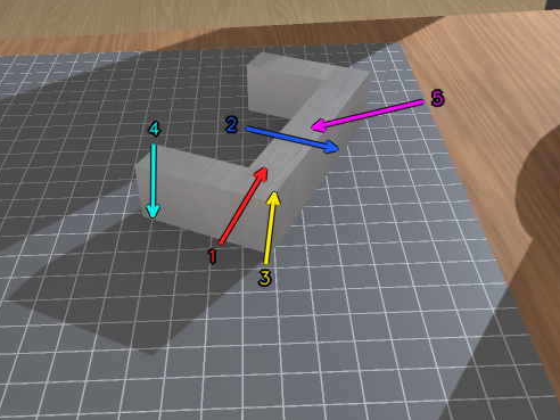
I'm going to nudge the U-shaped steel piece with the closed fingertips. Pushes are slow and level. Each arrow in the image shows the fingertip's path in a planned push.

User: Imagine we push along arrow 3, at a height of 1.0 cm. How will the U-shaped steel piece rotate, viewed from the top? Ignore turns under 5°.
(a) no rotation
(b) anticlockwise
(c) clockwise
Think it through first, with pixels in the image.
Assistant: The push goes from [266, 262] to [274, 194].
In the image, it goes mostly up.
The center of mass is at [282, 142]. Projected to the push's height, it's at [282, 149].
The push's line passes through the center of mass.
Pushing up, through the center of mass, slides it with almost no turn.
Answer: a
